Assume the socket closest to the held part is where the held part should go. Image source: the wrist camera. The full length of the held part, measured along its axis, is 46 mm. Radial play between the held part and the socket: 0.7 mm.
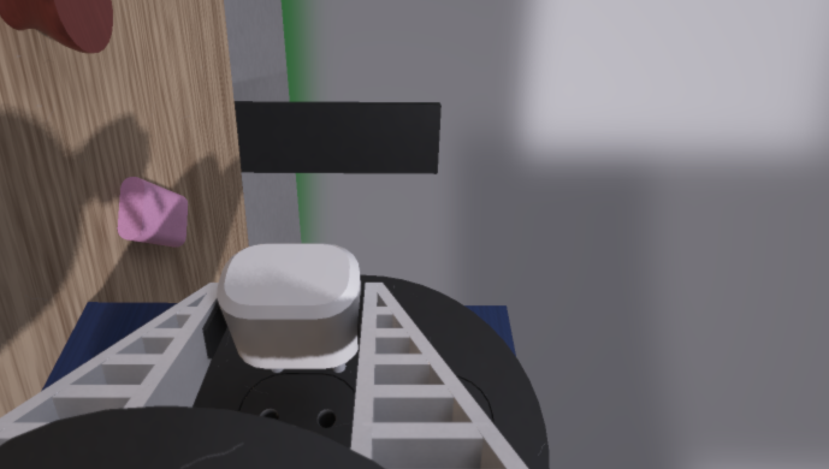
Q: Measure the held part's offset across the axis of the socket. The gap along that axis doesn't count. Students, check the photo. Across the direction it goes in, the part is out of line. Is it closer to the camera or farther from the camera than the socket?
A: Farther

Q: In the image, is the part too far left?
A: No

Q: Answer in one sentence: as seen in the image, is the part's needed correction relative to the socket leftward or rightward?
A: Its needed correction is leftward.
